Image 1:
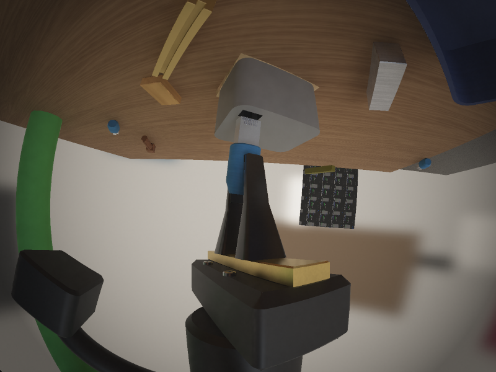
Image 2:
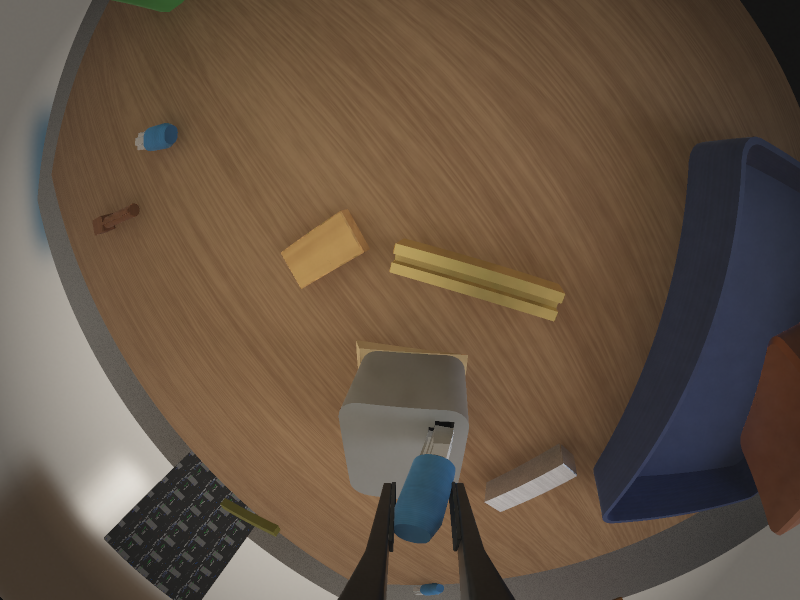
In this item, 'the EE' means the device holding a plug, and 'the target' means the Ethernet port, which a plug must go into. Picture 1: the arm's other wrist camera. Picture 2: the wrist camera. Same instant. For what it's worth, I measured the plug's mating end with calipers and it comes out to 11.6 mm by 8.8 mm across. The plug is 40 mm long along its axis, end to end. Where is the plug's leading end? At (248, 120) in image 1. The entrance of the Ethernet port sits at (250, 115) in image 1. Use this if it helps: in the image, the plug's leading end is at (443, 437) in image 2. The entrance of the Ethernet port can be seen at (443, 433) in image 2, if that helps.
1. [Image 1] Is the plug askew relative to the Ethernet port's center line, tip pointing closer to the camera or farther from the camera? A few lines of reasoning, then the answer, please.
If it were straight, the plug would be seen about 59° from end-on
It's seen about 69° from end-on
Its rear end leans 69 - 59 = 10° farther from the camera, so its tip points closer to the camera
=> closer
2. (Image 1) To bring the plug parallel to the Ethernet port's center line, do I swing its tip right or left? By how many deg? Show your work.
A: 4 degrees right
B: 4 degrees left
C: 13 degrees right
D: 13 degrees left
Tip at (248, 120)
30 mm back along its center line: (242, 175)
If it were straight, that would be at (246, 173)
The difference has a component of 4.1 px left
At about 2.0 px/mm, that's 4.1 / 2.0 = 2.0 mm
Its rear end leans asin(2.0 / 30) = 4° that way, so its tip points right
=> B
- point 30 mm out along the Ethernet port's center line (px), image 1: (248, 167)
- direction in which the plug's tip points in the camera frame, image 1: [0.11, -0.99, 0.05]
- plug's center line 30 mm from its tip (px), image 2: (421, 506)
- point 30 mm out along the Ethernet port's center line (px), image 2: (440, 501)
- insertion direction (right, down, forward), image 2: [0.13, -0.34, 0.93]
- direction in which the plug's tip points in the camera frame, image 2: [0.30, -0.33, 0.89]
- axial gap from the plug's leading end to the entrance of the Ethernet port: 3.1 mm
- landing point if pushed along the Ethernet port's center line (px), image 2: (443, 431)
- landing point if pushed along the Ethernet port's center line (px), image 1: (248, 115)
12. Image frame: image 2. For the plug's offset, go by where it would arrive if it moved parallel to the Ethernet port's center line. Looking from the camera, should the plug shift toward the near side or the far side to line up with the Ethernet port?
Far side
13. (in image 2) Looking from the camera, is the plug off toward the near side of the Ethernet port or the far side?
Near side
